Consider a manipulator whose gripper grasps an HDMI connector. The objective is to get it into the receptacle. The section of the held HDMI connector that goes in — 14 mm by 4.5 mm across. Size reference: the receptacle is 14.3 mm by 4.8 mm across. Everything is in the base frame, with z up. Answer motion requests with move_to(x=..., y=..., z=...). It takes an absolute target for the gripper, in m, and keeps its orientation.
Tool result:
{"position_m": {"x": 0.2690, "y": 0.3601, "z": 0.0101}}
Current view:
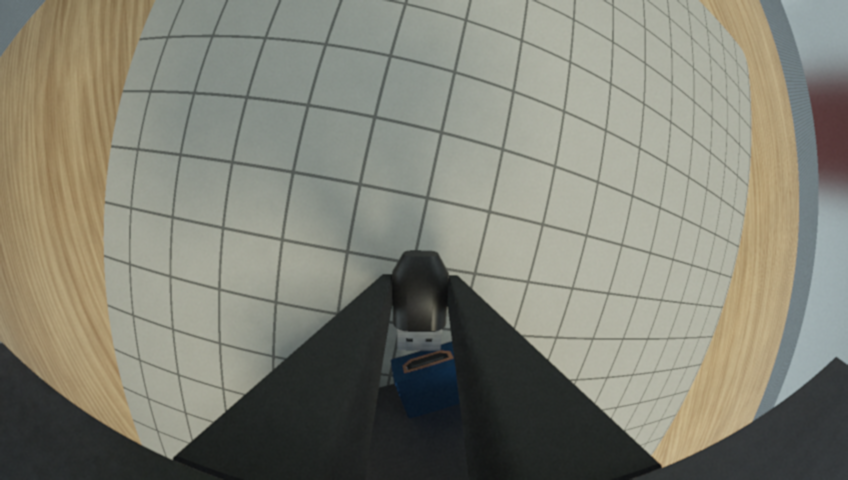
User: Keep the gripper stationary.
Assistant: move_to(x=0.2690, y=0.3601, z=0.0101)
